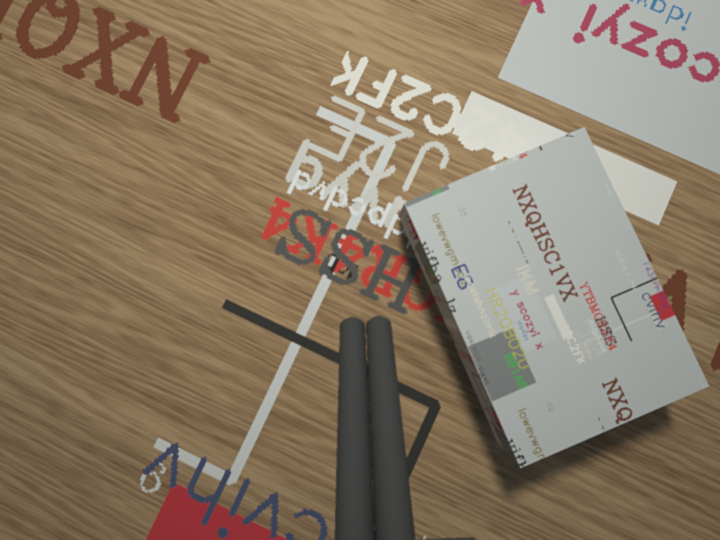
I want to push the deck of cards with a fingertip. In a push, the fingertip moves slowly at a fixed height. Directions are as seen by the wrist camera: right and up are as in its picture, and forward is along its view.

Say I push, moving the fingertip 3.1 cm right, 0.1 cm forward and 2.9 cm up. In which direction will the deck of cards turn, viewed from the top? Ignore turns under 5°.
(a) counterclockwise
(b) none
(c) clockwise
c

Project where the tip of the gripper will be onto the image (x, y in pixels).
(459, 240)

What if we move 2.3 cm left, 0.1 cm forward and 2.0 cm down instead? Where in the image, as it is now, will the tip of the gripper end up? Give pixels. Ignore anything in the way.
(295, 391)

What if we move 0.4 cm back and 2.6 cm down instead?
(365, 416)
